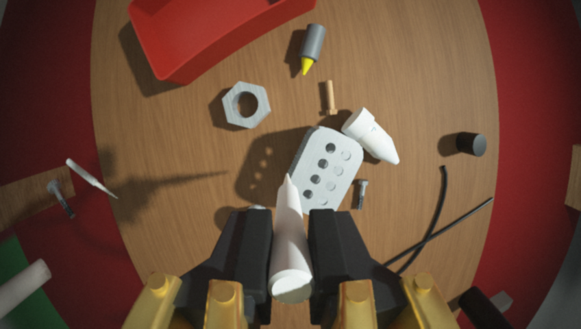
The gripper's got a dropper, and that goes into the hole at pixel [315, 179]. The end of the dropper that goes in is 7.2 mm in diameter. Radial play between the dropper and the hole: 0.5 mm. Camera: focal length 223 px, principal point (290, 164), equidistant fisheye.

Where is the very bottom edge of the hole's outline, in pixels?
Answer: (315, 184)
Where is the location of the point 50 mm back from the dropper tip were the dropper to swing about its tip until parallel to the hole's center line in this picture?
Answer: (284, 197)
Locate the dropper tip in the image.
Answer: (287, 174)
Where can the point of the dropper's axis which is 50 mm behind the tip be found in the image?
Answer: (287, 193)
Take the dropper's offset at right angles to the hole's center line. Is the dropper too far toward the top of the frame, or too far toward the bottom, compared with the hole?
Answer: Too far toward the top
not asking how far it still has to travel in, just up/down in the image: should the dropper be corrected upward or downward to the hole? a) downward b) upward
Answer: a
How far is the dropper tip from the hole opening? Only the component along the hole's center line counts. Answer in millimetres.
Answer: Unclear from this far: about 0 to 14 mm. A closer look would settle it.
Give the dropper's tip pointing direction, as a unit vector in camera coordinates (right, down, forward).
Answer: [-0.02, -0.16, 0.99]
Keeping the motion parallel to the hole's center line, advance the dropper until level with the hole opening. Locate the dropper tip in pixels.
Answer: (287, 172)
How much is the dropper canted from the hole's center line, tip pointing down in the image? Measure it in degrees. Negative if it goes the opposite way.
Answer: 3
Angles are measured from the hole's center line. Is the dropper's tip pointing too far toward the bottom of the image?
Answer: Yes
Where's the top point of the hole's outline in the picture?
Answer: (315, 174)
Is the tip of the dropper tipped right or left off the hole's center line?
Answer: Left
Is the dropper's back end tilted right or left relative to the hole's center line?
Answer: Right
